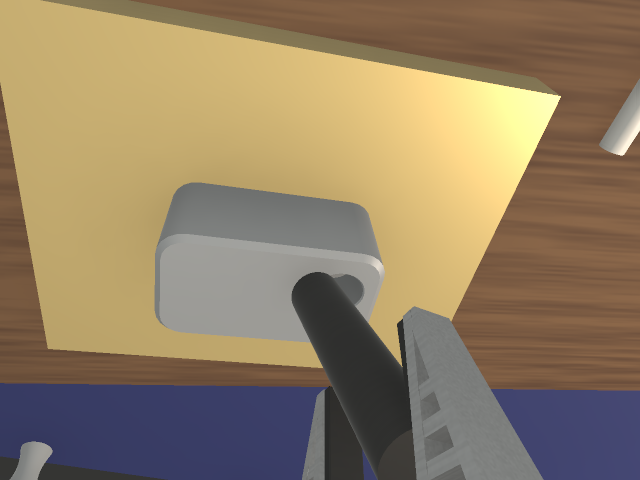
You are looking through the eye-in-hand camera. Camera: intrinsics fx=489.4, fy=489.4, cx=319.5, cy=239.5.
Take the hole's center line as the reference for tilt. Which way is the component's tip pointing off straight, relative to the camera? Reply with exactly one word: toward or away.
away
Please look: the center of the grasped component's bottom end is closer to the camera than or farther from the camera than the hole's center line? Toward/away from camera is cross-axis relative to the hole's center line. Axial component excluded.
Closer
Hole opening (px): (339, 293)
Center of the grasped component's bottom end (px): (315, 295)
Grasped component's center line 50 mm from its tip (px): (374, 389)
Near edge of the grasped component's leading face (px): (310, 272)
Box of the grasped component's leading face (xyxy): [291, 272, 339, 317]
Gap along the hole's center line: 4.2 mm
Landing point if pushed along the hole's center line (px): (314, 285)
